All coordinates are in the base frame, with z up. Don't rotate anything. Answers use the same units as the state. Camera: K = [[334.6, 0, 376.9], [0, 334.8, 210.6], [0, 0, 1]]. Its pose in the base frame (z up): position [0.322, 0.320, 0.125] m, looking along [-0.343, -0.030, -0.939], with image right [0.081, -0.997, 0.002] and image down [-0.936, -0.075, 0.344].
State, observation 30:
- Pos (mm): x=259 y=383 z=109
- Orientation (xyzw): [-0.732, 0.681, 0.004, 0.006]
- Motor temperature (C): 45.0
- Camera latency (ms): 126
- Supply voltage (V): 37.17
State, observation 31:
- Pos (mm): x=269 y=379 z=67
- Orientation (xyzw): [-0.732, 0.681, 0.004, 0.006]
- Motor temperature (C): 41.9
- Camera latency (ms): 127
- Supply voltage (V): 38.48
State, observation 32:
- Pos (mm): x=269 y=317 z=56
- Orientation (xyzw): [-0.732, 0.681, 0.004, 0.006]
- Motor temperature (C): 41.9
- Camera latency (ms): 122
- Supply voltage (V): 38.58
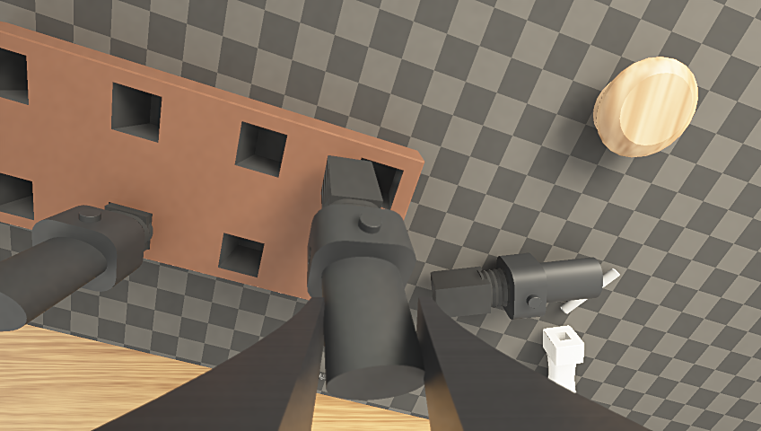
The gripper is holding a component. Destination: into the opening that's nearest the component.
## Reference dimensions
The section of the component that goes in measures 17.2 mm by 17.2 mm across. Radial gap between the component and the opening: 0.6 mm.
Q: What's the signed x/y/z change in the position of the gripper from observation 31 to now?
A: x=0 y=-62 z=-11
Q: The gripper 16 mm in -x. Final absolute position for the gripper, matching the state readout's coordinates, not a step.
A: x=253 y=317 z=56
